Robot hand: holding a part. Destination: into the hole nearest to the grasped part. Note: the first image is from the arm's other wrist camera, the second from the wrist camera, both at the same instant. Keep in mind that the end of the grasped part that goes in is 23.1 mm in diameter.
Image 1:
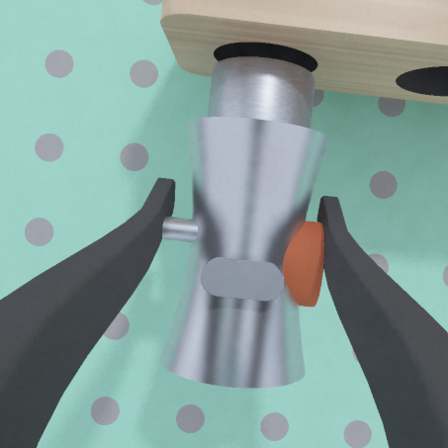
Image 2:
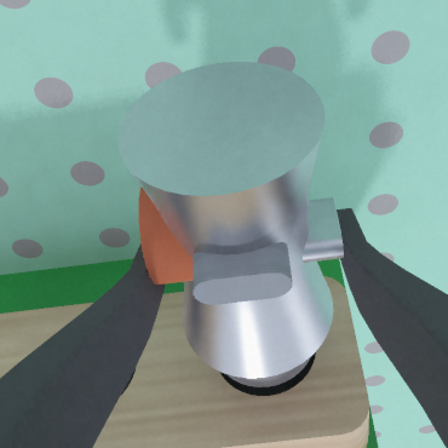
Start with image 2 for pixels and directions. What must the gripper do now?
It's lined up and straight, so guide it straight in.
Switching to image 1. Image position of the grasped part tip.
(264, 73)
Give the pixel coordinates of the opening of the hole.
(265, 61)
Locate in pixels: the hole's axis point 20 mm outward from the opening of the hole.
(256, 149)
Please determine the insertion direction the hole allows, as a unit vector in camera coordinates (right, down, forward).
[0.11, -0.99, 0.02]
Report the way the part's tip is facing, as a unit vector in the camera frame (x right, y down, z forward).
[0.11, -0.99, 0.03]
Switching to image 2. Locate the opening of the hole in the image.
(265, 347)
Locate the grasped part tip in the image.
(263, 341)
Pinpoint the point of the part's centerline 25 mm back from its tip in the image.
(250, 275)
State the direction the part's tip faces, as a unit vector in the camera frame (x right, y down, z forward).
[0.12, 0.70, 0.70]
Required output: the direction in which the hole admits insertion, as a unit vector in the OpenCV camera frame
[0.12, 0.71, 0.70]
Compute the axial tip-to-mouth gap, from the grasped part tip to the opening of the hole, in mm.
2.8
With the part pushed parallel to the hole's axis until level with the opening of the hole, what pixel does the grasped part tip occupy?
(265, 348)
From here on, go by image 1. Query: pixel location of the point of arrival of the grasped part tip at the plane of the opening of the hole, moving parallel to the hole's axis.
(265, 60)
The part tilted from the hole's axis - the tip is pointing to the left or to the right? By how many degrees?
0 degrees
